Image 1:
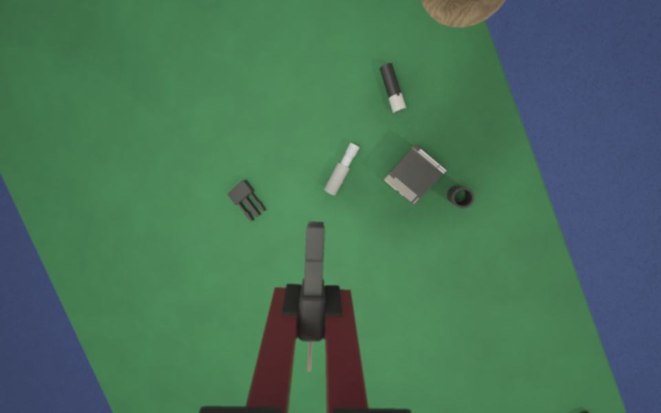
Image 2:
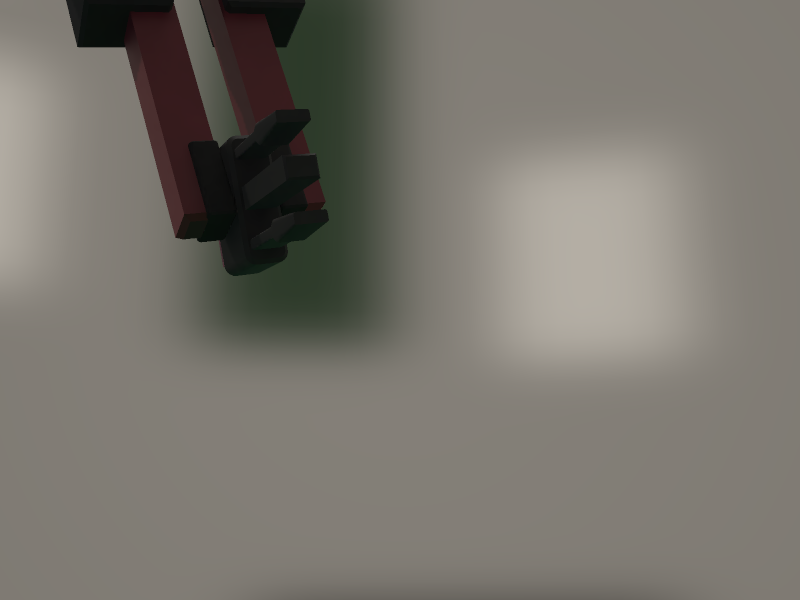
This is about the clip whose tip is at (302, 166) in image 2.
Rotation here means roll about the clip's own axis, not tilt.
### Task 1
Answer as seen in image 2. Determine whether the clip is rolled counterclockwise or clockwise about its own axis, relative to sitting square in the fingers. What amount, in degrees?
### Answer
0°

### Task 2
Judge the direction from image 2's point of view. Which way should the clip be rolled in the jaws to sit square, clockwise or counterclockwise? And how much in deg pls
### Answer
0°
